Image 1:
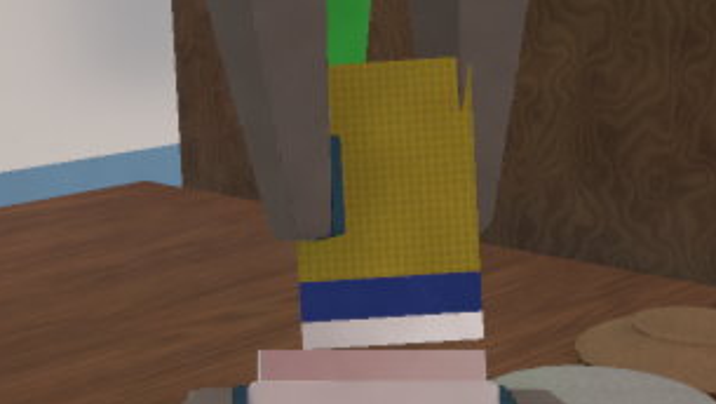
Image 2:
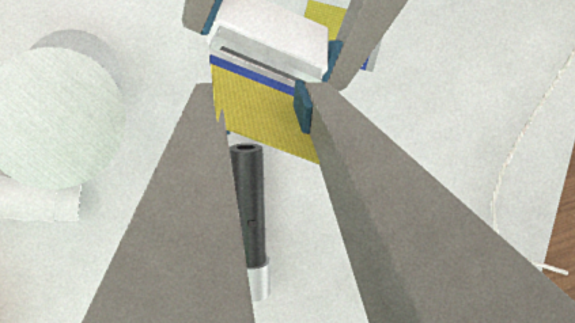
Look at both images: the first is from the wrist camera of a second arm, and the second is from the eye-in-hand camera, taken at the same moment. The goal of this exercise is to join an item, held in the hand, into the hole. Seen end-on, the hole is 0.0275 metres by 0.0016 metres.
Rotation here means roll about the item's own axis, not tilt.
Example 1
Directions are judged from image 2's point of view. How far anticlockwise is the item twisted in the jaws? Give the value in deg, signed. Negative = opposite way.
-24
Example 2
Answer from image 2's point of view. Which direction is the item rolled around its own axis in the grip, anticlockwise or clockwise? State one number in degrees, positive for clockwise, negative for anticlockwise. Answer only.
24
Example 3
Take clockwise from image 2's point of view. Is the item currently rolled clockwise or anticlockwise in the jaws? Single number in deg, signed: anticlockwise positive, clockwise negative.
-24
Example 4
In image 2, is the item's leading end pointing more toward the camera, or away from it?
Away
